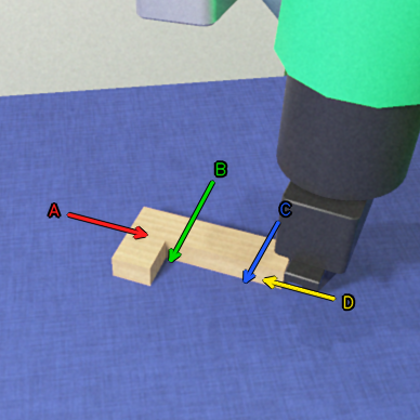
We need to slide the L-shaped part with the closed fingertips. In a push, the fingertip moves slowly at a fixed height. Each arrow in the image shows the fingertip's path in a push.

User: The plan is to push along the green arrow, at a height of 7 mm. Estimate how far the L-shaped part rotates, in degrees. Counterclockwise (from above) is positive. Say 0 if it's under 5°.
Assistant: 37
